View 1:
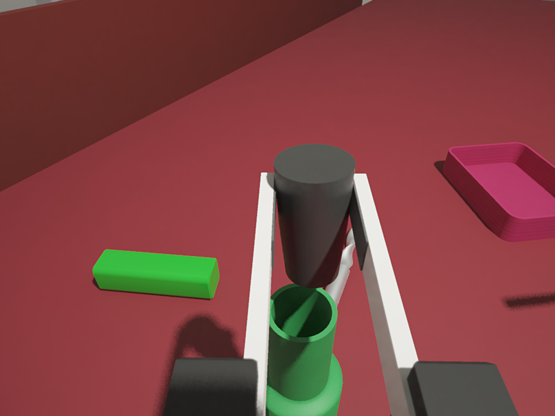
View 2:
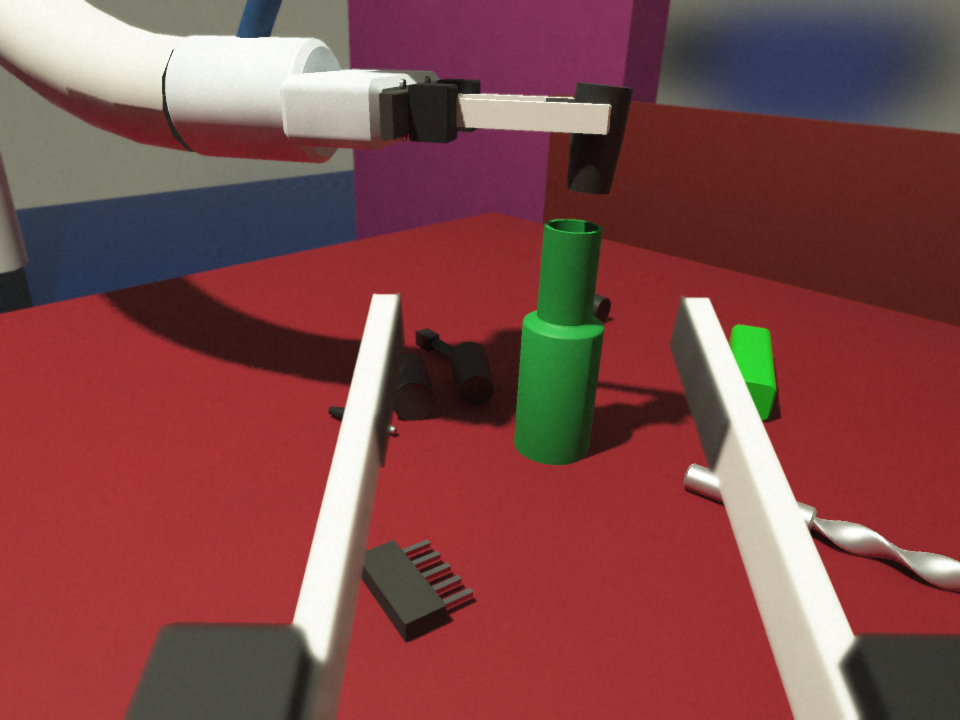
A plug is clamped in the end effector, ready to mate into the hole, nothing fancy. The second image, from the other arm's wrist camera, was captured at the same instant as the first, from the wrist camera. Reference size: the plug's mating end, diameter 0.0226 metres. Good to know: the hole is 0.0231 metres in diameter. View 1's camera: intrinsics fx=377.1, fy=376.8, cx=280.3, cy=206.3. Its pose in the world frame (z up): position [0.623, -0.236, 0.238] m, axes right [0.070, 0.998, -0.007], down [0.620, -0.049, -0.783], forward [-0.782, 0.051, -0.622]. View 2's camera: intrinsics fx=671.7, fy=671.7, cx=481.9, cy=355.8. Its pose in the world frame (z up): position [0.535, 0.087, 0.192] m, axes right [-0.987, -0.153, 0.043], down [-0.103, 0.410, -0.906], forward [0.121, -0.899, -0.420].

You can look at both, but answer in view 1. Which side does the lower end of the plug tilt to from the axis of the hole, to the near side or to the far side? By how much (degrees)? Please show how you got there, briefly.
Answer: If it were straight, the plug would be seen about 42° from end-on
It's seen about 45° from end-on
Its upper end leans 45 - 42 = 3° to the far side, so its lower end points to the near side
Final answer: near side, 3°

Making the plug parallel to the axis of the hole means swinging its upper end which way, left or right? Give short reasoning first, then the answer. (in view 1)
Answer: Lower end at (312, 268)
30 mm back along its center line: (313, 199)
If it were straight, that would be at (316, 202)
The difference has a component of 3.0 px left
At about 3.22 px/mm, that's 3.0 / 3.22 = 0.9 mm
Its upper end leans asin(0.9 / 30) = 2° that way, so its lower end points right
Final answer: right

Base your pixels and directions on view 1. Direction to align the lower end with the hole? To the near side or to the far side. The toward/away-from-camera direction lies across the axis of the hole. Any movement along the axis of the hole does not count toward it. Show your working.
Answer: View 1: lower end at (312, 268), hole at (301, 310)
View 2: lower end at (588, 189), hole at (573, 226)
Let g be the gap along the axis, d the offset away from view 1's camera, and s the offset to the right in view 1
s ≈ 3.0 mm
In view 1 it looks 14.8 mm out along the axis: 0.59 g + 0.81 d - 0.01 s = 14.8
In view 2 it looks 16.3 mm out along the axis: 0.97 g - 0.04 d - 0.23 s = 16.3
Solving: g = 17.7 mm, d = 5.4 mm
Final answer: near side
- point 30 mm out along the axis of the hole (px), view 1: (304, 254)
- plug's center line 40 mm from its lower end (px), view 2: (603, 93)
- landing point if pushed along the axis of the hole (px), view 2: (583, 229)
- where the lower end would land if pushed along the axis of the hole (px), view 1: (309, 299)
